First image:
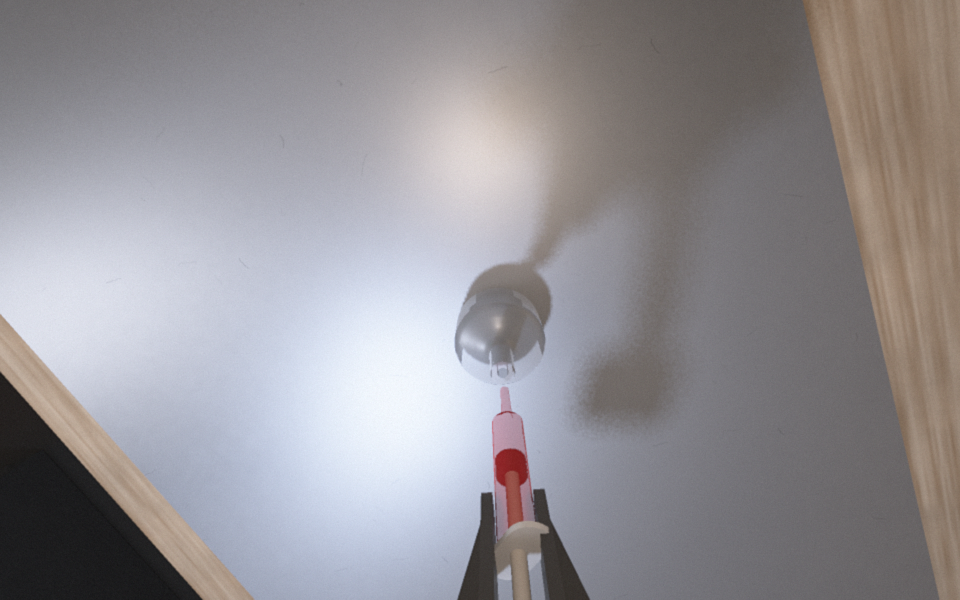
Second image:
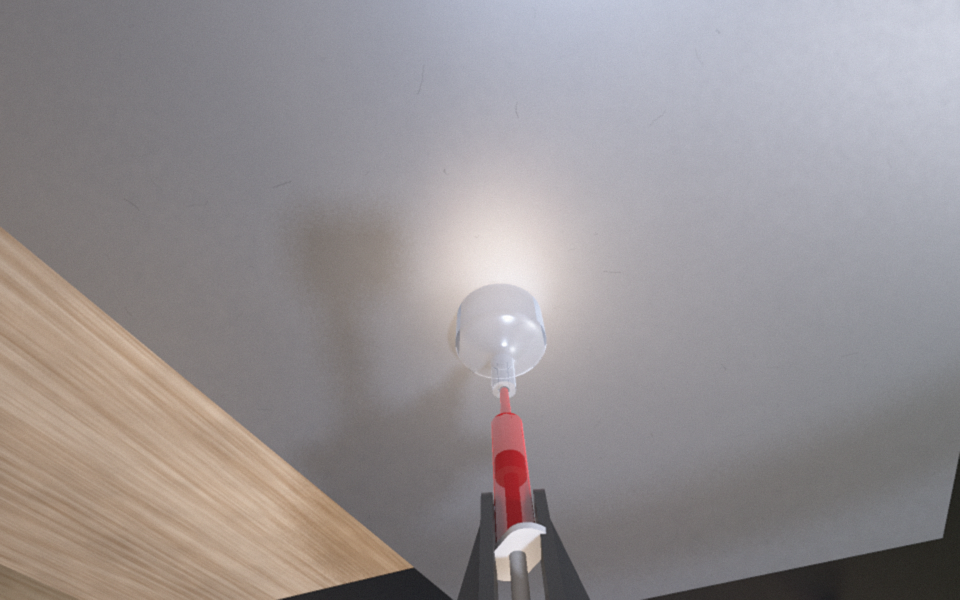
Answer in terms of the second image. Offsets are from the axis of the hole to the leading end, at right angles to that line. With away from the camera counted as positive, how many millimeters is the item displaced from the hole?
-4.3 mm

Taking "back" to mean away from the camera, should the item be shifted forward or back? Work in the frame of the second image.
back

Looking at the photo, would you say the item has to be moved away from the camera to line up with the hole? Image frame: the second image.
Yes

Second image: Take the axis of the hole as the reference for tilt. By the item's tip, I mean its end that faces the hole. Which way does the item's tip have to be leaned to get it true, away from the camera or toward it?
Toward
